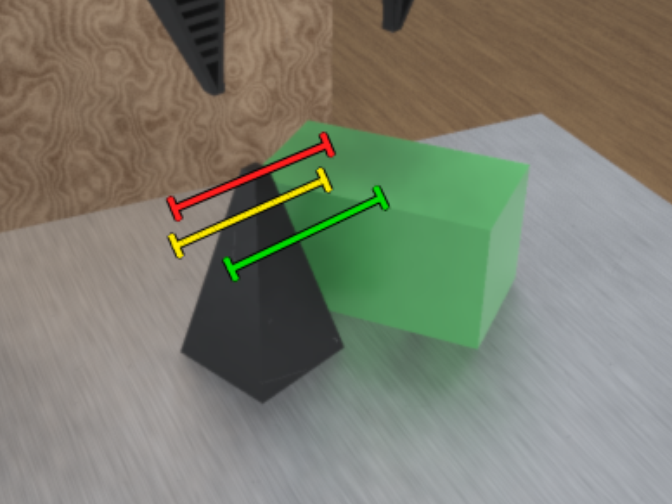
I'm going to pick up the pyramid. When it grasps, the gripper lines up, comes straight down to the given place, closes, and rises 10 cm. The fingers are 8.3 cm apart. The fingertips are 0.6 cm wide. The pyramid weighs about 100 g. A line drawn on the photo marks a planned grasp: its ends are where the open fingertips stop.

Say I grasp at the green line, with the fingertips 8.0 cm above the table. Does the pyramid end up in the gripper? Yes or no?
No
